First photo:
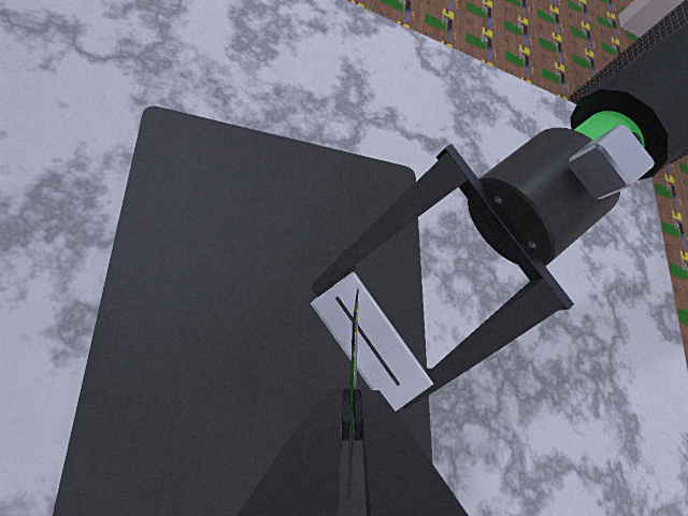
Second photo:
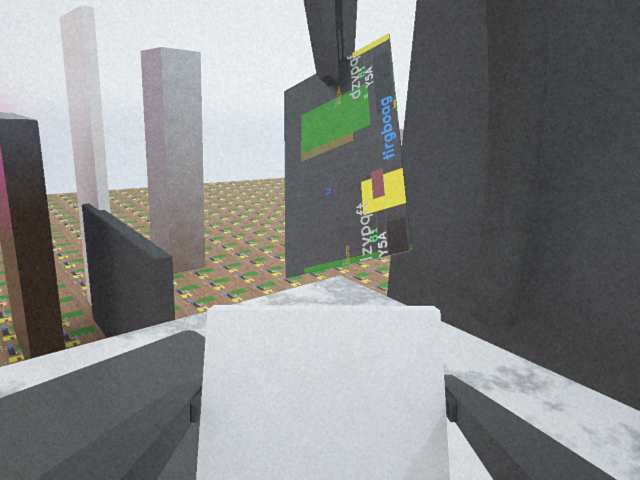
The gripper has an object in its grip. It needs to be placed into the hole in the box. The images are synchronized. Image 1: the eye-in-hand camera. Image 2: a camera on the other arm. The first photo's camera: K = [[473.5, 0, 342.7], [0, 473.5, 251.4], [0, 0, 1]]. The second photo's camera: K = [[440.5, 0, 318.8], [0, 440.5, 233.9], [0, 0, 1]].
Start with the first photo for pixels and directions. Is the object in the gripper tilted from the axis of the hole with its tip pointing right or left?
Right
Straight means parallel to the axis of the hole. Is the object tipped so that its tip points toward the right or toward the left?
Its tip points toward the right.
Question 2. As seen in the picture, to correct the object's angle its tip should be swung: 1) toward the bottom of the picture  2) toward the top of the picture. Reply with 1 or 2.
1
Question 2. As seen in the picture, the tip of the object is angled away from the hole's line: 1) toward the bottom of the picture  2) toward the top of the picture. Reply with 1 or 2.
2
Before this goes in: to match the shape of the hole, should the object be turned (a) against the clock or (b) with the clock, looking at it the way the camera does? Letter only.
a
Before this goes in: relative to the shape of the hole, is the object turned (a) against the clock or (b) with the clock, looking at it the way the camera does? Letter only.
b
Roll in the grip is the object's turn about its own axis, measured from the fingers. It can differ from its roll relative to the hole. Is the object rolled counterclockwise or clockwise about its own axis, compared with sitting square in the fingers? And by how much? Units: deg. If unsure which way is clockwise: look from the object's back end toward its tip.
Clockwise, 1°
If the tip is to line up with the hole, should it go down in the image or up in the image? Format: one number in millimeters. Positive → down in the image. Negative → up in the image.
0.6
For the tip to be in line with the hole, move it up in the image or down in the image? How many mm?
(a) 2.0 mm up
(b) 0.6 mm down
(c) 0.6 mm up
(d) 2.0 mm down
b
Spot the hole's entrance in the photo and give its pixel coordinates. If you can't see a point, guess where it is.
(367, 340)
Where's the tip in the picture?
(356, 344)
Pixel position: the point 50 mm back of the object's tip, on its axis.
(354, 375)
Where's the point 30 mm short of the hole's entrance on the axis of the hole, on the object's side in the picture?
(370, 350)
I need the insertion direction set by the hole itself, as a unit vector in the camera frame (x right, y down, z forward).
[0.01, 0.04, 1.00]
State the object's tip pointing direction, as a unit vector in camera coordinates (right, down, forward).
[0.05, -0.04, 1.00]
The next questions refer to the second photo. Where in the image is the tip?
(342, 265)
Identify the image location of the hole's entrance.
(331, 308)
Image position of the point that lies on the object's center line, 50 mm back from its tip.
(336, 141)
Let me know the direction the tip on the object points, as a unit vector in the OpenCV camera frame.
[0.03, 0.95, -0.31]
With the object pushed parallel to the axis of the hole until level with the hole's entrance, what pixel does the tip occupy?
(342, 309)
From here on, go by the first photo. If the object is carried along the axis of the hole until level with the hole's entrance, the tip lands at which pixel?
(355, 339)
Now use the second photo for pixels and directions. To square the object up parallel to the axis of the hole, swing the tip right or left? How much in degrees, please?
Left, 2°
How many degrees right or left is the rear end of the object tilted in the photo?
2° left.
